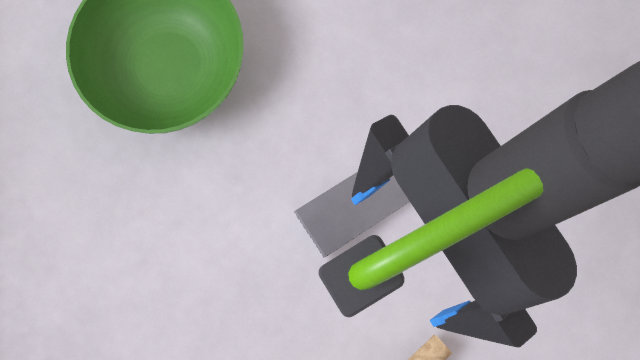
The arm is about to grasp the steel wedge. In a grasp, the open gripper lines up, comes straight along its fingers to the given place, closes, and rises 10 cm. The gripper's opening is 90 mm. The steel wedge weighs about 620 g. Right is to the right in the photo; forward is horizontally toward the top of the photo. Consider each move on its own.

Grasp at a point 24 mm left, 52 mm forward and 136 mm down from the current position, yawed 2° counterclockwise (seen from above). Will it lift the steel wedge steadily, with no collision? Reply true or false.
false

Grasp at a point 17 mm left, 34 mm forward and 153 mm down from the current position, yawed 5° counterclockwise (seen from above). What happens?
It's held firmly, and lifts cleanly.

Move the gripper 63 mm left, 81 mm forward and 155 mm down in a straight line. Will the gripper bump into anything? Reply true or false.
true
